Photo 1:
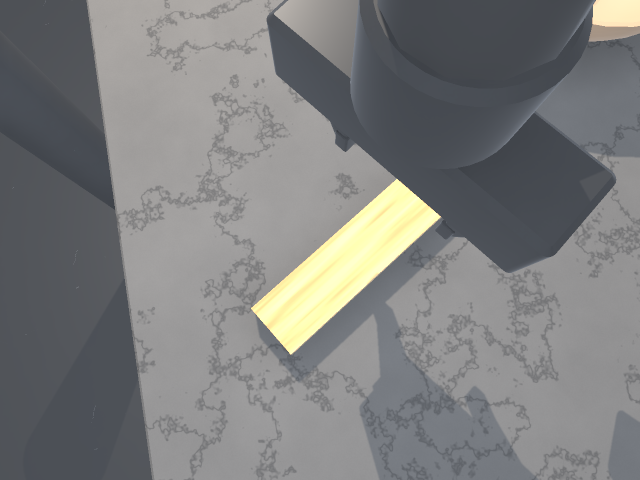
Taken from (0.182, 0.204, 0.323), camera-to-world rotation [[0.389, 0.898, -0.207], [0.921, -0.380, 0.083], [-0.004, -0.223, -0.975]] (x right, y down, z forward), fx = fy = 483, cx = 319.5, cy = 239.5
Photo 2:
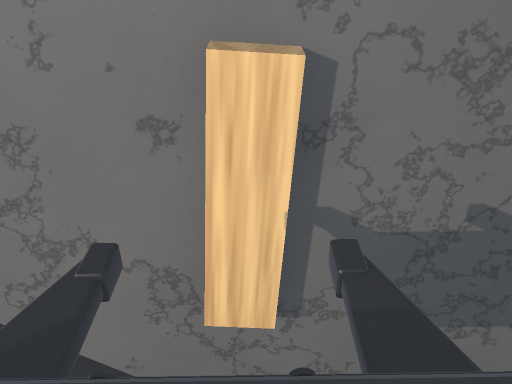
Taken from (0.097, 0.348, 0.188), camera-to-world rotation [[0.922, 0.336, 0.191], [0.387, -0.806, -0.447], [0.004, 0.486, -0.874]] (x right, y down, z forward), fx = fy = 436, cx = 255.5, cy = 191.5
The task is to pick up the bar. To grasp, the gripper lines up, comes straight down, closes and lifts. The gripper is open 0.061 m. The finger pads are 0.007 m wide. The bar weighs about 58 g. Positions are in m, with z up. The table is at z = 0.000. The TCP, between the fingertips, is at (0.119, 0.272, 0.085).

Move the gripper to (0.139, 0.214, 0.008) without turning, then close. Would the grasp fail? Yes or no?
No

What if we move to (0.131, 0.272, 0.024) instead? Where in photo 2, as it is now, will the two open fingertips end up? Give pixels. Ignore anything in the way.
(187, 175) and (332, 172)

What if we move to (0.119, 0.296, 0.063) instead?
(159, 155) and (353, 152)

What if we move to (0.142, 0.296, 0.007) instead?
(233, 120) and (373, 118)
